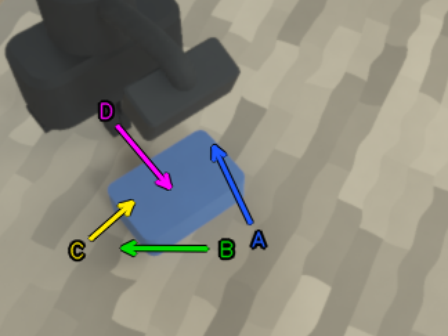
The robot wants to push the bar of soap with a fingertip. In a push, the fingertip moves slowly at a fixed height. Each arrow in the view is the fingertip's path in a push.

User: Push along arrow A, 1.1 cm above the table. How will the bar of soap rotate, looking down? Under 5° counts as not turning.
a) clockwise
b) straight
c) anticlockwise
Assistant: c
